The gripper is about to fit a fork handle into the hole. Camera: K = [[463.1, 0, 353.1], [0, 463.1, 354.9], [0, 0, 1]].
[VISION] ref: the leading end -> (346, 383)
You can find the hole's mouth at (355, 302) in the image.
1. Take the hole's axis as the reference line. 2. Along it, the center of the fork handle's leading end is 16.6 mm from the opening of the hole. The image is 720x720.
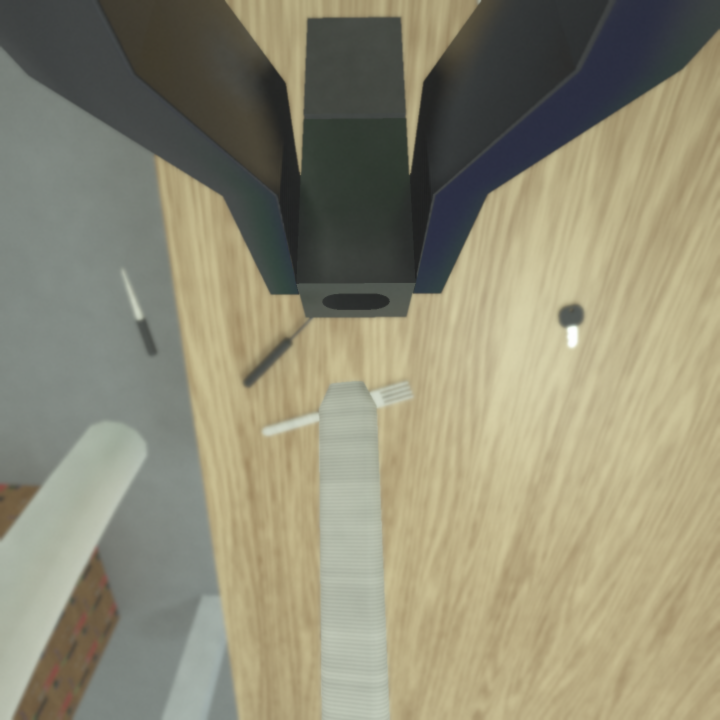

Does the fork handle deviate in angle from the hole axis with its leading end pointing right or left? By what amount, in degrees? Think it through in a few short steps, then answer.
Leading end at (346, 383)
30 mm back along its center line: (351, 579)
If it were straight, that would be at (346, 581)
The difference has a component of 4.9 px right
At about 6.74 px/mm, that's 4.9 / 6.74 = 0.7 mm
Its tail end leans asin(0.7 / 30) = 1° that way, so its leading end points left
=> 1° left
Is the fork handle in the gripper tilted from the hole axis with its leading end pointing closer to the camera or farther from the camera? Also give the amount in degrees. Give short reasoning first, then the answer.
Leading end at (346, 383)
30 mm back along its center line: (351, 579)
If it were straight, that would be at (346, 581)
The difference has a component of 1.8 px farther from the camera
At about 0.93 px/mm, that's 1.8 / 0.93 = 1.9 mm
Its tail end leans asin(1.9 / 30) = 4° that way, so its leading end points closer to the camera
=> 4° closer
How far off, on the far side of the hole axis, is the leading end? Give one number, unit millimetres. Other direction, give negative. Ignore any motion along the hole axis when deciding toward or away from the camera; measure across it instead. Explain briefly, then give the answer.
Leading end at (346, 383), hole at (355, 302)
Gap along the axis ≈ 16.6 mm
Pushed straight in, it lands at (346, 293)
Its miss has a component of 8.6 px closer to the camera
Scale that way ≈ 2.41 px/mm
Offset = 8.6 / 2.41 = 3.6 mm
=> -3.6
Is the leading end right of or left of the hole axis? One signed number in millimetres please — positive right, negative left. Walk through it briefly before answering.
Leading end at (346, 383), hole at (355, 302)
Gap along the axis ≈ 16.6 mm
Pushed straight in, it lands at (346, 293)
Its miss has a component of 9.1 px left
Scale that way ≈ 5.48 px/mm
Offset = 9.1 / 5.48 = 1.7 mm
=> -1.7
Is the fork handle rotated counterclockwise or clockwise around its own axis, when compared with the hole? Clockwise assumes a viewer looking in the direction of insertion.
Counterclockwise
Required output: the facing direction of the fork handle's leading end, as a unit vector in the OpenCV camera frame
[-0.03, -0.96, 0.26]
